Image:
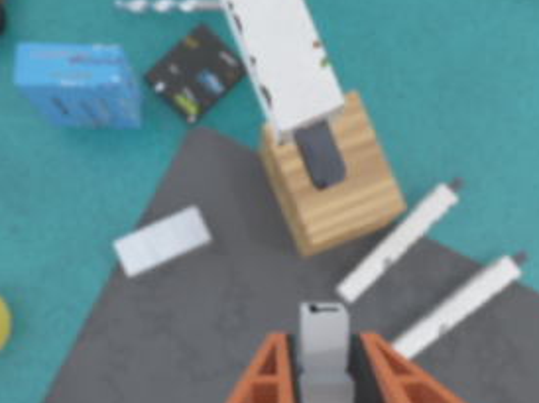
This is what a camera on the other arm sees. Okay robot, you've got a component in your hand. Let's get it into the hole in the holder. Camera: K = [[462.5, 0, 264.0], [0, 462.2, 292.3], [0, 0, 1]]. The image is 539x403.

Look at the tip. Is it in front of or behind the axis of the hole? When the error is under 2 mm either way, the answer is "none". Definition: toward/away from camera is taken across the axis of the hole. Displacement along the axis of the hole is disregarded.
In front
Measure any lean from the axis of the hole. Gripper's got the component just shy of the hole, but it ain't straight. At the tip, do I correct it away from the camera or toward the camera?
Away
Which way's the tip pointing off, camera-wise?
Toward the camera.
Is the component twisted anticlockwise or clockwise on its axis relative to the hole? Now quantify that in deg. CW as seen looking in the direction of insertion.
0.0°
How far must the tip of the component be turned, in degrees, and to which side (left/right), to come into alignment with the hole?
24.1 degrees, left
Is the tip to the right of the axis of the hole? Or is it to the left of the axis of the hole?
Right
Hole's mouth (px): (323,309)
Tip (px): (333,185)
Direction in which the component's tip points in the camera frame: [0.39, 0.92, 0.09]
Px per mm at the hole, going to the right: 5.1
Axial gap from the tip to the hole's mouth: 24.0 mm
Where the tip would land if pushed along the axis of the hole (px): (327,325)
